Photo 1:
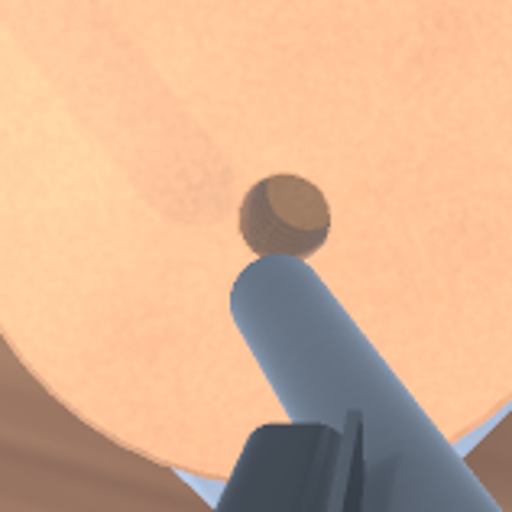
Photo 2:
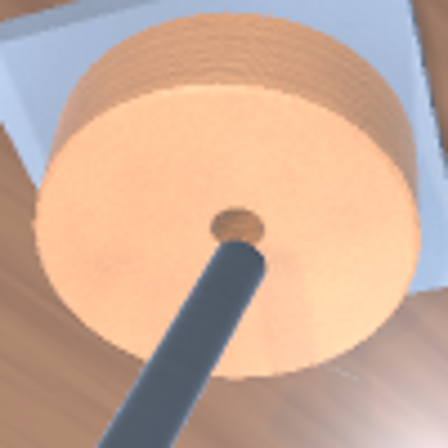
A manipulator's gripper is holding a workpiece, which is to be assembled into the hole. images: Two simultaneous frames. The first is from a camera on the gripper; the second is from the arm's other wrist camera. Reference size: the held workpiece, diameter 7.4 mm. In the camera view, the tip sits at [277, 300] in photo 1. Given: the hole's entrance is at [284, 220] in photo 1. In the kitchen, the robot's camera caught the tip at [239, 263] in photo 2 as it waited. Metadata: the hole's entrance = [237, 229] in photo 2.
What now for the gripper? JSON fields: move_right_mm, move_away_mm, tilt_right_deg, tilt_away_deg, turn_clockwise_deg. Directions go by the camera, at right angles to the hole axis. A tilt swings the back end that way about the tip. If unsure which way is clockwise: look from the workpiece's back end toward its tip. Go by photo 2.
{"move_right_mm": -0.8, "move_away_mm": 4.3, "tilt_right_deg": 15, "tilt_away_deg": 7, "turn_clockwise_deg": 0}
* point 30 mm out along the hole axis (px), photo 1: [224, 296]
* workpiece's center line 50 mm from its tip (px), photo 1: [400, 483]
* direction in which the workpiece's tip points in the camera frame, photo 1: [-0.30, -0.11, 0.95]
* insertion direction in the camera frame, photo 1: [-0.02, -0.10, 0.99]
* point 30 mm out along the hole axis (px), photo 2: [220, 388]
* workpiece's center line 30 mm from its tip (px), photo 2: [159, 403]
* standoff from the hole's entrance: 11.6 mm
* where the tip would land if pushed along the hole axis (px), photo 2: [245, 206]
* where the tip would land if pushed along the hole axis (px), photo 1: [297, 270]
